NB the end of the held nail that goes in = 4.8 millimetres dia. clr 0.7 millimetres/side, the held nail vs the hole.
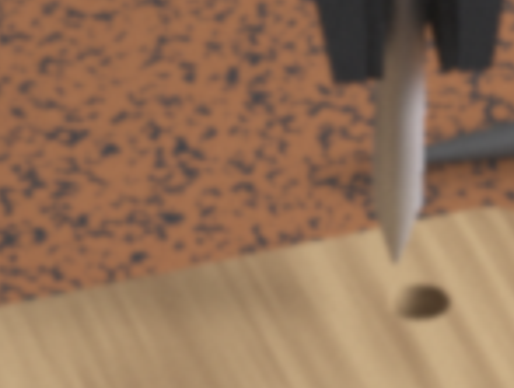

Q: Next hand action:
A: Shift the held nail 2.3 mm right and 1.1 mm to the far side. Then guide it straight in.
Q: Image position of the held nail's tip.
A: [394, 262]
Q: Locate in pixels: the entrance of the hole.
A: [419, 302]
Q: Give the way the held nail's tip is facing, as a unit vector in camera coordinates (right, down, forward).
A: [0.04, 0.78, 0.63]
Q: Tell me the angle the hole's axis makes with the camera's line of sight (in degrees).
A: 55 degrees
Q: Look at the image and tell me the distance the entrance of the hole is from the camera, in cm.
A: 45.1 cm
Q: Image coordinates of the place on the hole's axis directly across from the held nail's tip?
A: [418, 255]
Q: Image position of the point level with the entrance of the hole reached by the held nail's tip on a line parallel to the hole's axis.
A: [395, 309]
